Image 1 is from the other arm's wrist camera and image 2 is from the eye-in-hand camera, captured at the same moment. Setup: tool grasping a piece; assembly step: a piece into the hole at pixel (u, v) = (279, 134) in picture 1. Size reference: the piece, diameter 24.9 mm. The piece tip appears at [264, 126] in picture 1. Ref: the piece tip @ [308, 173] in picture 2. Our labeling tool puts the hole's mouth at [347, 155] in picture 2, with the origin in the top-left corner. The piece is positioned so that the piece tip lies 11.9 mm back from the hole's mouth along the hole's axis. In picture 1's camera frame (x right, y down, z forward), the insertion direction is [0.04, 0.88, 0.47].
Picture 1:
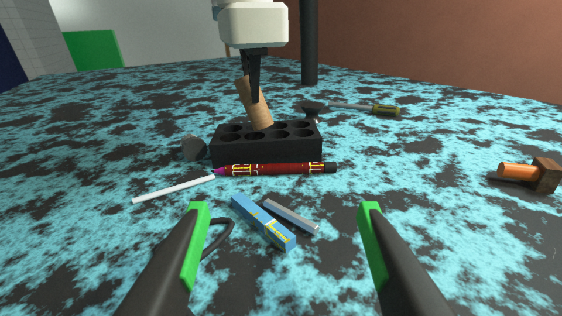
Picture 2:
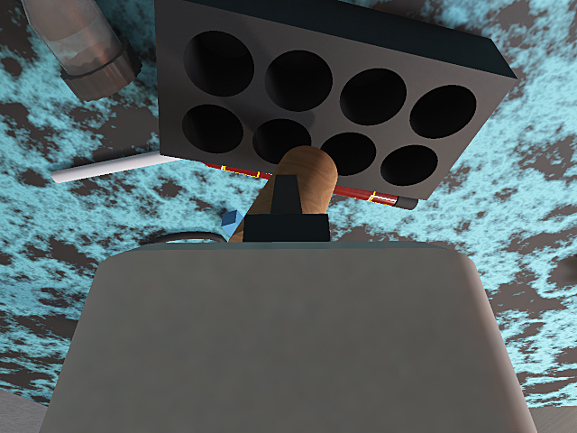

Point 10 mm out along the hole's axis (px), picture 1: [278, 126]
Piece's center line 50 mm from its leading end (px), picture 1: [246, 84]
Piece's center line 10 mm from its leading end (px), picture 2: [302, 184]
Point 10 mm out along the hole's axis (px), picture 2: [349, 171]
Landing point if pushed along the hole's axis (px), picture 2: [307, 154]
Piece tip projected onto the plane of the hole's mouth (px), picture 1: [264, 136]
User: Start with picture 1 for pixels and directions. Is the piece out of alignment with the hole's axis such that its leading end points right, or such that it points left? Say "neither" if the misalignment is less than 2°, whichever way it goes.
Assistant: Right
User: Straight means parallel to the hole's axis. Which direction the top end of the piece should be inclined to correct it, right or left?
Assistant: It should be inclined to the right.
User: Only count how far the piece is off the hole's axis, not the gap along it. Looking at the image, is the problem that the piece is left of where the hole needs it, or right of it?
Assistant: It's left of it.
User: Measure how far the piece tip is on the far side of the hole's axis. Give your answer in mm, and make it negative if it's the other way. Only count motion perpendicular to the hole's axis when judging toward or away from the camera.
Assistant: -3.4
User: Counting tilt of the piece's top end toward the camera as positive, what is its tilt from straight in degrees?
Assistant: -12.0°
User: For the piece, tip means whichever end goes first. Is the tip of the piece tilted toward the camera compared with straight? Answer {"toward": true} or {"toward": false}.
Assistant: {"toward": true}
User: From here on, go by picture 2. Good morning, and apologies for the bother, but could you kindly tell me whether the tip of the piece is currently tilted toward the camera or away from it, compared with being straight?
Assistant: Away
